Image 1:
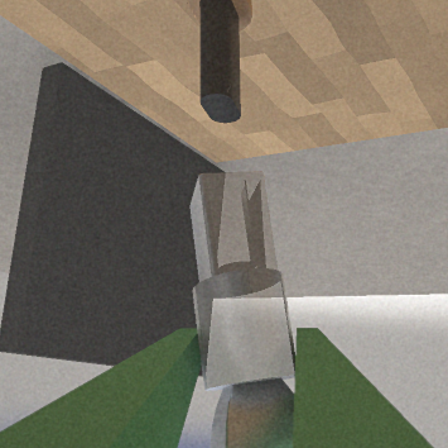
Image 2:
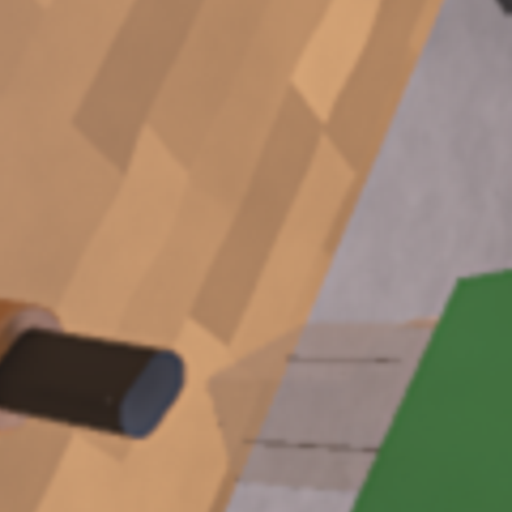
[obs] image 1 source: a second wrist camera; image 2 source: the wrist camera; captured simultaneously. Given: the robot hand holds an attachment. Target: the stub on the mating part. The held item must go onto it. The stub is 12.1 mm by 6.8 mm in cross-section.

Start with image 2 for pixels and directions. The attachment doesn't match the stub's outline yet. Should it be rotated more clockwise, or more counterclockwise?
It should be rotated more counterclockwise.
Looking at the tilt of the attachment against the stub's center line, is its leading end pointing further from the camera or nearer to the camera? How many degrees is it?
4 degrees further
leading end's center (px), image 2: (272, 400)
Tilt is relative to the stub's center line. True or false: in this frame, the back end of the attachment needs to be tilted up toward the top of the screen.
False
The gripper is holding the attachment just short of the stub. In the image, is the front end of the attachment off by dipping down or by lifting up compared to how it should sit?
down
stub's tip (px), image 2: (154, 394)
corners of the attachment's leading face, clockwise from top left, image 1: (198, 172), (264, 170), (246, 203), (189, 206)
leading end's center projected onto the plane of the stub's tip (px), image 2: (164, 380)
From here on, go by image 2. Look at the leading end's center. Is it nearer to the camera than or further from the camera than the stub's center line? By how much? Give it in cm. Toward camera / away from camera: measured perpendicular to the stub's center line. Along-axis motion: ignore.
0.1 cm further
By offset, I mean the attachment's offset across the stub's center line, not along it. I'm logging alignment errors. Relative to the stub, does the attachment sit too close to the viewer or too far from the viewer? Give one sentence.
It sits too far from the viewer.
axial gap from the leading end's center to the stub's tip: 1.7 cm
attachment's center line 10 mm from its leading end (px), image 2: (339, 403)
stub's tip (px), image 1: (220, 109)
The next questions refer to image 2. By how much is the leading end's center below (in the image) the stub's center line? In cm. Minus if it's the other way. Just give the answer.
-0.2
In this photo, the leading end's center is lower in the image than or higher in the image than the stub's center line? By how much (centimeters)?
0.2 cm higher
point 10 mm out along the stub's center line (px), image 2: (217, 406)
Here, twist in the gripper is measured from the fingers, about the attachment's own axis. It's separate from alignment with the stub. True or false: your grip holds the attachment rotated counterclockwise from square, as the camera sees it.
False
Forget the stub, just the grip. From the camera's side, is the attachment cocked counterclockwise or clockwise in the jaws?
clockwise
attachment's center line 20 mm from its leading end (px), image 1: (237, 283)
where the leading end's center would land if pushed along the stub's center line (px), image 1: (223, 114)
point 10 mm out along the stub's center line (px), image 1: (221, 154)
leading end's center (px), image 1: (224, 189)
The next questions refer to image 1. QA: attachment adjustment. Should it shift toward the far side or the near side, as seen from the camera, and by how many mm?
Near side, 2 mm
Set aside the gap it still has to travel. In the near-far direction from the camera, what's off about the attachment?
It's too far from the camera.
